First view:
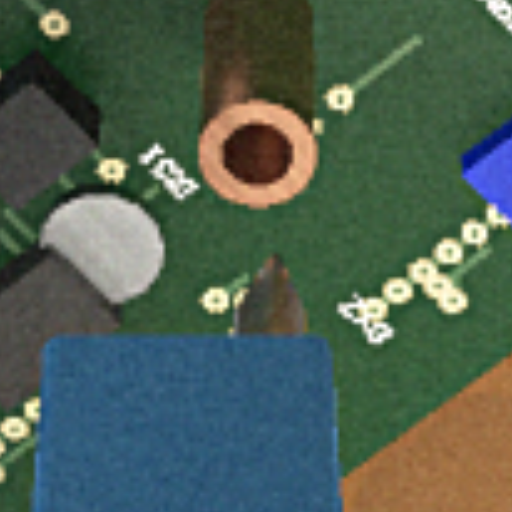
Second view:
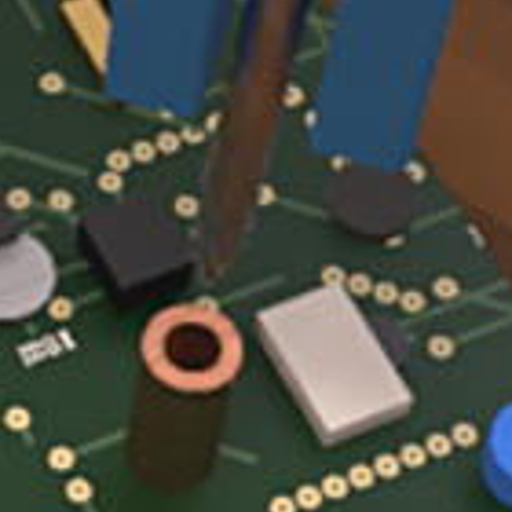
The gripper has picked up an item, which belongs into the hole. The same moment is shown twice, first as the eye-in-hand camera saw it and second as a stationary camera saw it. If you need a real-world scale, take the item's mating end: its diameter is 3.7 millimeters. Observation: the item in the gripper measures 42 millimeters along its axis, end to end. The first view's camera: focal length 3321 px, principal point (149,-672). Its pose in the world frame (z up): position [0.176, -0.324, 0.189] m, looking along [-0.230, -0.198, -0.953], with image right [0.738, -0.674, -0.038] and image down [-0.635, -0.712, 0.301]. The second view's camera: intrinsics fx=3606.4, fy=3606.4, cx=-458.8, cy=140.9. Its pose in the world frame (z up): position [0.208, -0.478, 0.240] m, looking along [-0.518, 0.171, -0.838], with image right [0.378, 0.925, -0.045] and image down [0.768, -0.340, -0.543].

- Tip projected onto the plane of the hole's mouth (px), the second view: (190,360)
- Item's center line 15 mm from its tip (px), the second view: (240,152)
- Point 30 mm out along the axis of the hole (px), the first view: (252,485)
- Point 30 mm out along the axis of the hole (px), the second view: (243,108)
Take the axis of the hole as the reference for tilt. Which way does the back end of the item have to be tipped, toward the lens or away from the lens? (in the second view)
Toward the lens
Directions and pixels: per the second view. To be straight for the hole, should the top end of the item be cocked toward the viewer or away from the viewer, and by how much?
Toward the viewer, 3°
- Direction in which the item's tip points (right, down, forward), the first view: [0.09, -0.28, 0.95]
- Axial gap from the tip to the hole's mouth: 11 mm
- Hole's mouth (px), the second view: (192,347)
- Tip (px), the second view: (207,281)
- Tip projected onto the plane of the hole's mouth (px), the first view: (275,152)
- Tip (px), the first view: (275,258)
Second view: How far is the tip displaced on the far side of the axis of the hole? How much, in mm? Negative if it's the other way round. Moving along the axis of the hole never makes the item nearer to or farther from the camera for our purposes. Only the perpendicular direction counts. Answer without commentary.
-1
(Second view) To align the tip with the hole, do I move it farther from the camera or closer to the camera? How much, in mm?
1 mm farther
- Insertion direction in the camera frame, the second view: [0.04, 0.54, 0.84]
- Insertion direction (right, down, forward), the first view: [0.04, -0.30, 0.95]
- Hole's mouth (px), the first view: (257,154)
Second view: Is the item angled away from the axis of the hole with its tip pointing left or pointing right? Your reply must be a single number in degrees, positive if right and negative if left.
-1
